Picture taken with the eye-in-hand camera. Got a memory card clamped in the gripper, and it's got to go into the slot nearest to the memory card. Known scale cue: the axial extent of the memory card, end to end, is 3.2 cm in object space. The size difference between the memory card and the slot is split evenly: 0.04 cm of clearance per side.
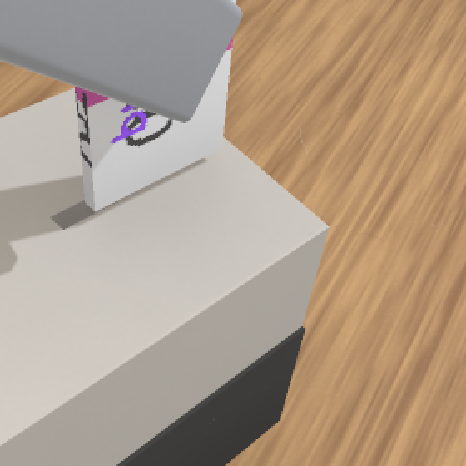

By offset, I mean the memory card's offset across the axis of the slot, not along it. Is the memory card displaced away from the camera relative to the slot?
Yes
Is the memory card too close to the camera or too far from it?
Too far
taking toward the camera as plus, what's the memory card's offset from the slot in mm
-1.2 mm
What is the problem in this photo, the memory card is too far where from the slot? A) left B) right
B
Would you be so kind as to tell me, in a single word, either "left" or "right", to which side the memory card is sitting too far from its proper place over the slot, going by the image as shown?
right
